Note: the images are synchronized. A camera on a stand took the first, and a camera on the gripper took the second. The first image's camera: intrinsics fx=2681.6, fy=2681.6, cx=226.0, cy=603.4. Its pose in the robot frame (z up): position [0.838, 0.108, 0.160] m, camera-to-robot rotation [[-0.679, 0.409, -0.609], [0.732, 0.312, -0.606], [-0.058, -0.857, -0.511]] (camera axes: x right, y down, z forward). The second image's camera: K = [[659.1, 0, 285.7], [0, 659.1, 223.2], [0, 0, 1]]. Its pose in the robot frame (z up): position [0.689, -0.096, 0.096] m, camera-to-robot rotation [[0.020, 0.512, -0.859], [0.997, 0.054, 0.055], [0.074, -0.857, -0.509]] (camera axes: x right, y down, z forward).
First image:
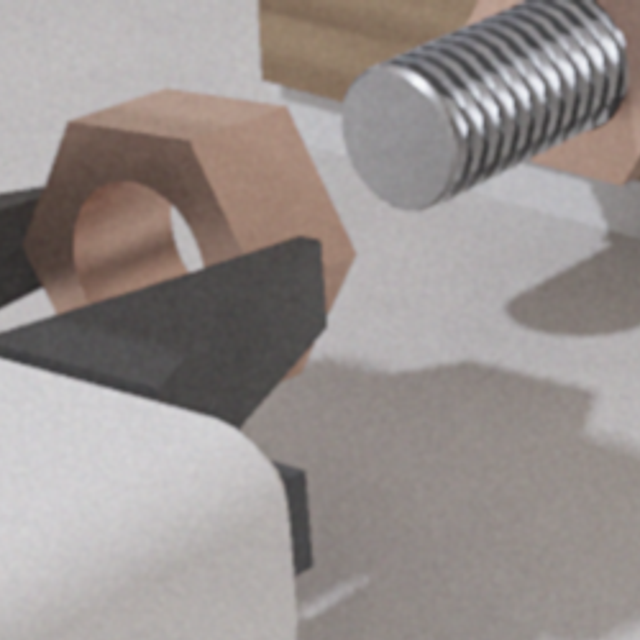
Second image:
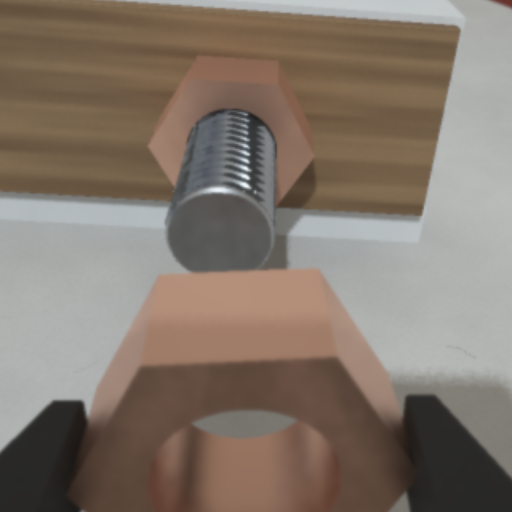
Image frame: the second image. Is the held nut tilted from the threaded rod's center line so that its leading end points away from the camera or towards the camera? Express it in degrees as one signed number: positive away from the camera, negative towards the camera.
5

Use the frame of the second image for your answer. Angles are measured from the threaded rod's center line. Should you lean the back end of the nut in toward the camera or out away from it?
away

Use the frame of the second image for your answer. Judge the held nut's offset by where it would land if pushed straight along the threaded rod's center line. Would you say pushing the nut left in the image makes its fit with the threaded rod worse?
No

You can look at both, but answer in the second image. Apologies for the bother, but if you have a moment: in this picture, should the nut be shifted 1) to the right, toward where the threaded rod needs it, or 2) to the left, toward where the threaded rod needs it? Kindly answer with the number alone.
2

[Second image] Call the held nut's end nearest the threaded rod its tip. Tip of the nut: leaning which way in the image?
Left

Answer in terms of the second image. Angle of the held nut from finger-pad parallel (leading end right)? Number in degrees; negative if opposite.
-3

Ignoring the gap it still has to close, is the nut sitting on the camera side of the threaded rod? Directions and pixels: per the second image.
Yes
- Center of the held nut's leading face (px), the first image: x=235, y=230
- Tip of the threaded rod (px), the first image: x=395, y=141
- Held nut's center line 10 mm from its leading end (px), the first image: x=179, y=252
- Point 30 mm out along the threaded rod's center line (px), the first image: x=235, y=216
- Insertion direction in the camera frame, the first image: [0.68, -0.41, 0.61]
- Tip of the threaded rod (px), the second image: x=219, y=237
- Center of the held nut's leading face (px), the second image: x=244, y=378
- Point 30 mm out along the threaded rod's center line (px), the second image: x=203, y=354
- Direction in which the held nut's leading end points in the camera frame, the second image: [-0.07, -0.44, 0.89]
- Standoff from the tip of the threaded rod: 36 mm
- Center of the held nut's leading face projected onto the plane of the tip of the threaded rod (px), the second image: x=252, y=231
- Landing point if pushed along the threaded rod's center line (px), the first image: x=429, y=138
